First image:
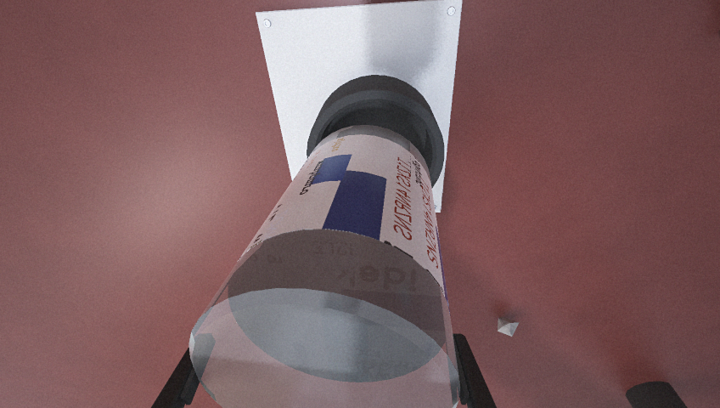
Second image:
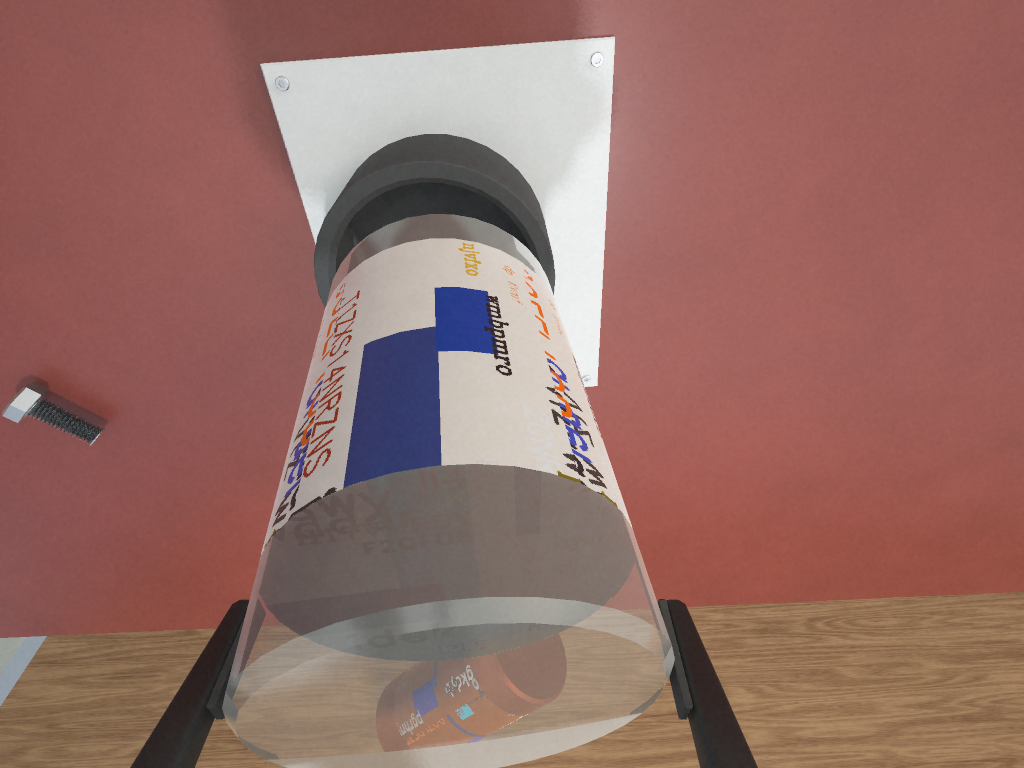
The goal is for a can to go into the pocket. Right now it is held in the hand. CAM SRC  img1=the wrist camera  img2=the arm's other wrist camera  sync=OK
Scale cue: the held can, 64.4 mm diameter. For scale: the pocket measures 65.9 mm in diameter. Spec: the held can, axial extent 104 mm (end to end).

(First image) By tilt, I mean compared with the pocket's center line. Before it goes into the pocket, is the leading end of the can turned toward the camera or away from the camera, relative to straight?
away
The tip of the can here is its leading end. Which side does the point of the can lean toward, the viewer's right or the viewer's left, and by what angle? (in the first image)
The viewer's right, 5°
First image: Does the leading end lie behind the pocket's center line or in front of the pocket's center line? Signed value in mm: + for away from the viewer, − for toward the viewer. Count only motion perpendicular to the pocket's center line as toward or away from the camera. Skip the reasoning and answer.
+2.2
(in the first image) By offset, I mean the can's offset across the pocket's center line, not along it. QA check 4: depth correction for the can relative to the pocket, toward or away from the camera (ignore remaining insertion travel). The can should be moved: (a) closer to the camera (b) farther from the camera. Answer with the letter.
a
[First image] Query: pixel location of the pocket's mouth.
(374, 160)
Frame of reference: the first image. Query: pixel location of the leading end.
(366, 185)
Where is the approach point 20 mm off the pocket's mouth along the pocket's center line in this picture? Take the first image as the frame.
(374, 178)
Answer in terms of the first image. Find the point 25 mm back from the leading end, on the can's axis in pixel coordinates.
(360, 211)
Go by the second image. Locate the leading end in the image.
(444, 316)
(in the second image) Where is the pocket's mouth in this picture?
(436, 285)
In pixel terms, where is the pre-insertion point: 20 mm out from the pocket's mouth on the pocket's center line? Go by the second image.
(432, 317)
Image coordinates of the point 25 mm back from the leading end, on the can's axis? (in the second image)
(446, 371)
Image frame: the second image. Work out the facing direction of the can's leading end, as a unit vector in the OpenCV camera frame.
[-0.12, -0.66, 0.74]
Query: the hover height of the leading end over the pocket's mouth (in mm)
23.6
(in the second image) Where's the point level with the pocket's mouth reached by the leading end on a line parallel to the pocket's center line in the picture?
(448, 279)
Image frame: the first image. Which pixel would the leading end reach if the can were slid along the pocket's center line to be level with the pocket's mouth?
(367, 163)
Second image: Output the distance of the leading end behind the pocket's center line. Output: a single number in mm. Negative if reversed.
-3.0
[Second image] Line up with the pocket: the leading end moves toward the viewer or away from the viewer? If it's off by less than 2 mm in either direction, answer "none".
away
